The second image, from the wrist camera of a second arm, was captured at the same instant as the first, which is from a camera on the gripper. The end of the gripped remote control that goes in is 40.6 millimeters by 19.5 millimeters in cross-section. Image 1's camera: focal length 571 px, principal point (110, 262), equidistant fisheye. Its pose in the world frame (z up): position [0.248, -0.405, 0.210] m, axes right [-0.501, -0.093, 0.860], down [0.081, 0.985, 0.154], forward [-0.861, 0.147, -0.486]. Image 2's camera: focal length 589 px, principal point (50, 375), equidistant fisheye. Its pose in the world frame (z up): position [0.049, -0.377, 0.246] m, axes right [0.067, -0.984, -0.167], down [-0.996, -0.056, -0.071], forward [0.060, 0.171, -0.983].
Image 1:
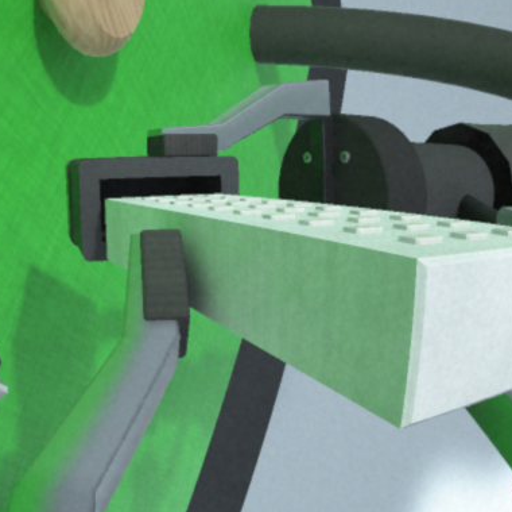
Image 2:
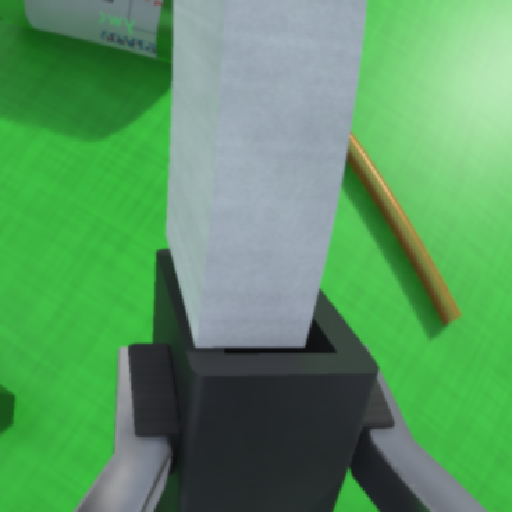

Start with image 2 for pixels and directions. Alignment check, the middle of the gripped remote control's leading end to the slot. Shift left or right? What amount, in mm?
right, 5.4 mm
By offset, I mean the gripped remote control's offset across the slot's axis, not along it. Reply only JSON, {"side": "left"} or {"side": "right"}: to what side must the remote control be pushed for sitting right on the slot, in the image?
{"side": "right"}
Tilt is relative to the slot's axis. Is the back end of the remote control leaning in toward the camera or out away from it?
toward
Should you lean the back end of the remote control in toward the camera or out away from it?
away
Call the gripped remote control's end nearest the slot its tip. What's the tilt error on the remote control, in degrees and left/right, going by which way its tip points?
2° left
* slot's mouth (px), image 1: (162, 207)
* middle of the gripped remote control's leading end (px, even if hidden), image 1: (164, 225)
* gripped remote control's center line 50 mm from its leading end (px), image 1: (232, 242)
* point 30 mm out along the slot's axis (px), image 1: (184, 214)
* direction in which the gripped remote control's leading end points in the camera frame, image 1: [-0.25, -0.15, 0.96]
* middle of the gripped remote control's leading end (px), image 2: (227, 286)
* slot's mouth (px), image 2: (252, 298)
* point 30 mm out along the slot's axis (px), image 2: (267, 151)
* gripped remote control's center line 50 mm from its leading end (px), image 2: (252, 27)
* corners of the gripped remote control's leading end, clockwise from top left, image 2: (169, 239), (246, 240), (297, 347), (199, 348)
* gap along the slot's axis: 2.7 mm
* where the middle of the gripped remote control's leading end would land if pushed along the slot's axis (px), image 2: (225, 298)
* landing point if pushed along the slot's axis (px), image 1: (163, 224)
